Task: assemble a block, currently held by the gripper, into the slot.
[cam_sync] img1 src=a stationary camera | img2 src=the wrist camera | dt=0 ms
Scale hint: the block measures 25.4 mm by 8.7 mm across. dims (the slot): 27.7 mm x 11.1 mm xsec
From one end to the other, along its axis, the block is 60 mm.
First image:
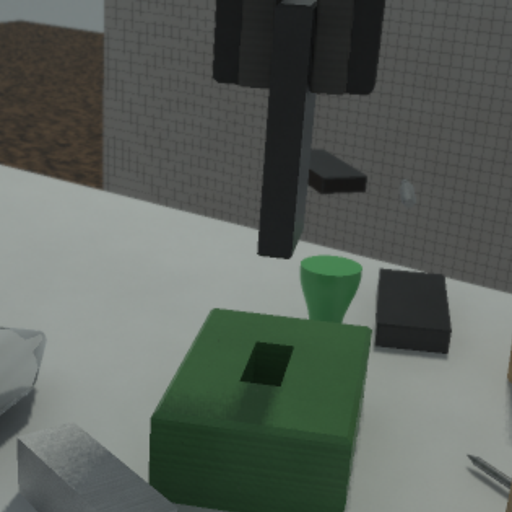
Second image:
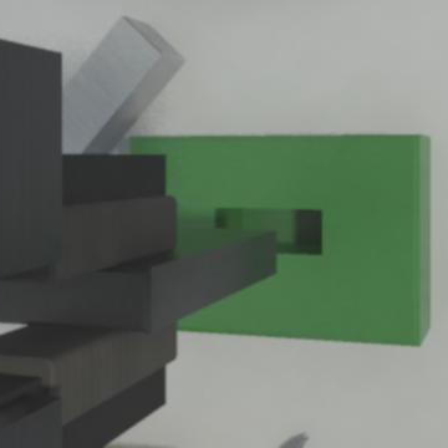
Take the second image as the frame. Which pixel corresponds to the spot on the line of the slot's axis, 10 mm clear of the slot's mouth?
(254,234)
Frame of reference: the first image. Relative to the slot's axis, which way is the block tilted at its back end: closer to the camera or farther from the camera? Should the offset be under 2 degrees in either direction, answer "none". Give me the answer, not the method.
none
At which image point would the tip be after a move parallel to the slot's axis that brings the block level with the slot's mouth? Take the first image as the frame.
(271,363)
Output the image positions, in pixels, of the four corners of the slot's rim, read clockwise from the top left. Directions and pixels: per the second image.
(214,207), (322,209), (322,255), (214,251)
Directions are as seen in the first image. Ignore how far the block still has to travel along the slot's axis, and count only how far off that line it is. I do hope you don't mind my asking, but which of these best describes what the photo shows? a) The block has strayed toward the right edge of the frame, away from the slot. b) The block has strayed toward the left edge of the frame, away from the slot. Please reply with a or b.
a
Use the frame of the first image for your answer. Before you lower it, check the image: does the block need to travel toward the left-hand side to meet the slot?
Yes
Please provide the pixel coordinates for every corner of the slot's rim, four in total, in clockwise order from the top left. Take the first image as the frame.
(256,341), (294,346), (280,386), (239,381)
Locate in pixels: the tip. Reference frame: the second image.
(218,249)
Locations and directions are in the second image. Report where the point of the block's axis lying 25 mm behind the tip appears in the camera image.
(169,264)
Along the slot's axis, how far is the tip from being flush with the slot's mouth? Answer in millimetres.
34.4 mm
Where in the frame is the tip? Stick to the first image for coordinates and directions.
(281,243)
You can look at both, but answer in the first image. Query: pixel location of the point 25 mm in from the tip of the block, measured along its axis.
(289,148)
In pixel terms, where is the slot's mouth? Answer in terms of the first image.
(267,363)
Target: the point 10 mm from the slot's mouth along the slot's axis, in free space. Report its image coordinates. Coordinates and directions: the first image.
(270,329)
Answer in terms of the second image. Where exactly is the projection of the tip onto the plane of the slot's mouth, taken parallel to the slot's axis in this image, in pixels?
(268,234)
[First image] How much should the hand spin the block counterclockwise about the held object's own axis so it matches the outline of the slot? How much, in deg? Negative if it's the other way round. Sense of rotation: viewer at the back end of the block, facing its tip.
0
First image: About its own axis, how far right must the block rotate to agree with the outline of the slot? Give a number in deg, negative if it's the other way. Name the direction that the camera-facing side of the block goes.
0
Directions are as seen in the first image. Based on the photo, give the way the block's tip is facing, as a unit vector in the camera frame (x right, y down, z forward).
[-0.05, 0.90, 0.44]
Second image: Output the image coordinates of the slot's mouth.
(267,230)
